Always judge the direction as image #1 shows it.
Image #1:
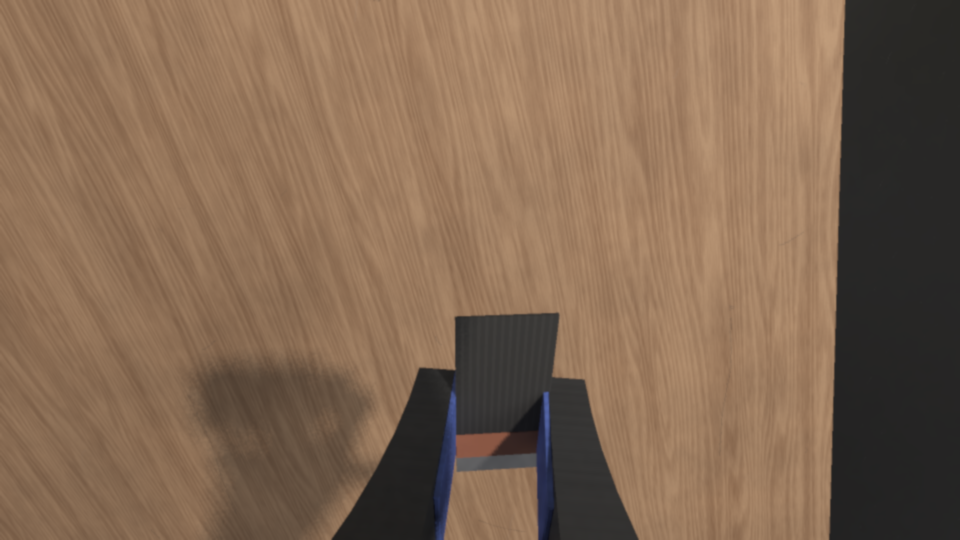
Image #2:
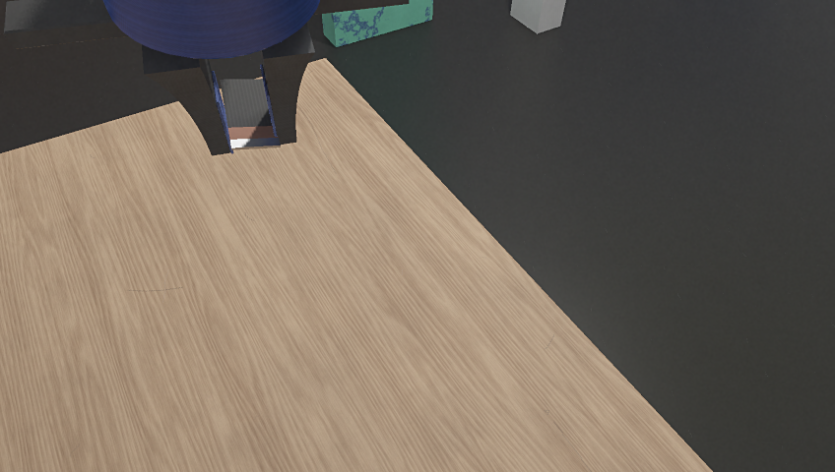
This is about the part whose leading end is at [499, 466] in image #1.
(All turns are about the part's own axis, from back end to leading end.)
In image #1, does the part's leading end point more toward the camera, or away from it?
Away

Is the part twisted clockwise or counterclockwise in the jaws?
Counterclockwise

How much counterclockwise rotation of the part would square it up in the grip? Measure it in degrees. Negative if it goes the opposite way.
-9.5
